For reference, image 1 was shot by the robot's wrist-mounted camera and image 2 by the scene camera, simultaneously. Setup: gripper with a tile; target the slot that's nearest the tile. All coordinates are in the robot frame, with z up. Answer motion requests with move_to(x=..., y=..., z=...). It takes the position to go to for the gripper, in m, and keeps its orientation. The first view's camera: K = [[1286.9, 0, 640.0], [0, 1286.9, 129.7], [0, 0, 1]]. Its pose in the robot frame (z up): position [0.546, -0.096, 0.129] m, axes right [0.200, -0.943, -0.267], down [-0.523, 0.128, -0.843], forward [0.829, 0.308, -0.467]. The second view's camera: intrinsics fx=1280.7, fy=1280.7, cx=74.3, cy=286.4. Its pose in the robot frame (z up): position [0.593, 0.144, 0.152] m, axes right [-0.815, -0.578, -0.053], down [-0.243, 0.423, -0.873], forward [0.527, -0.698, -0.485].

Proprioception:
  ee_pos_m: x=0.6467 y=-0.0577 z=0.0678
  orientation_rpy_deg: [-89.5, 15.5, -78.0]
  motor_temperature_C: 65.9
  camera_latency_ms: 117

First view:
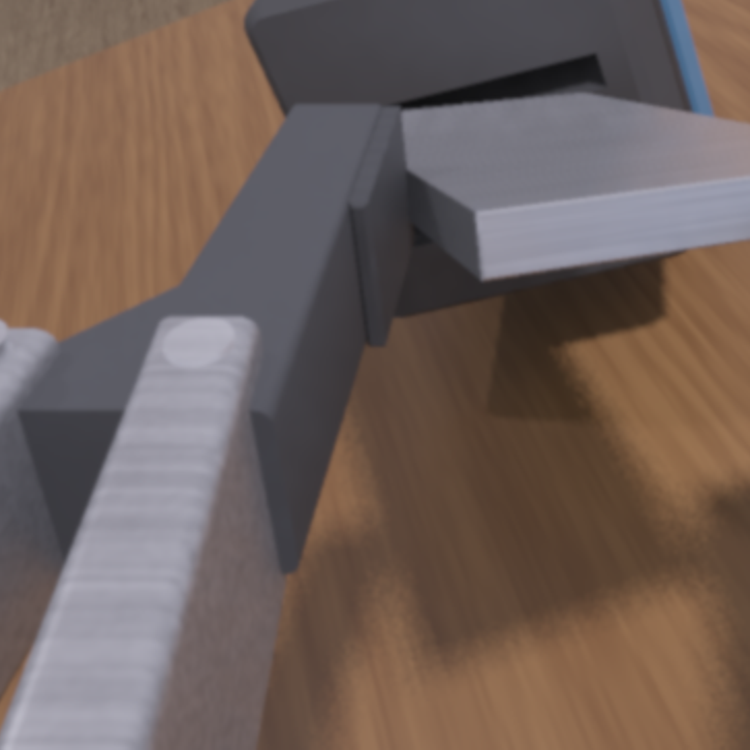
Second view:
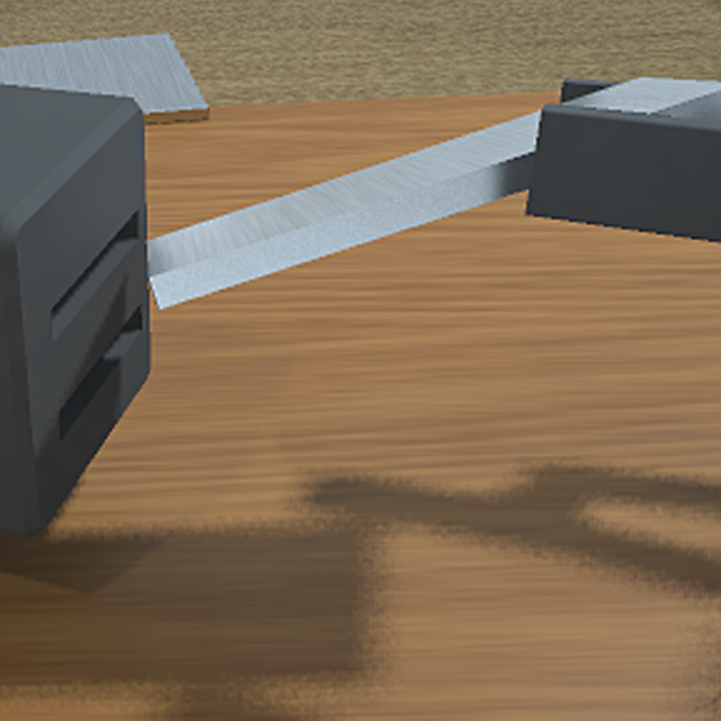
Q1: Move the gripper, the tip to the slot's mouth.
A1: move_to(x=0.6570, y=-0.0568, z=0.0657)
